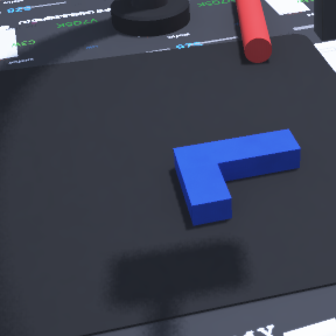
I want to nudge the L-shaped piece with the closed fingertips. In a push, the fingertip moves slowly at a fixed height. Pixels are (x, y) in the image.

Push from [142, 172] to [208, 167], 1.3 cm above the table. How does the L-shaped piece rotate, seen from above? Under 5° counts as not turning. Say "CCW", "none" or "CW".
none

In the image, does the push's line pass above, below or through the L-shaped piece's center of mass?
Through it

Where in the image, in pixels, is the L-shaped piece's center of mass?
[227, 168]

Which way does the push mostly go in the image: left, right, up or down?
right
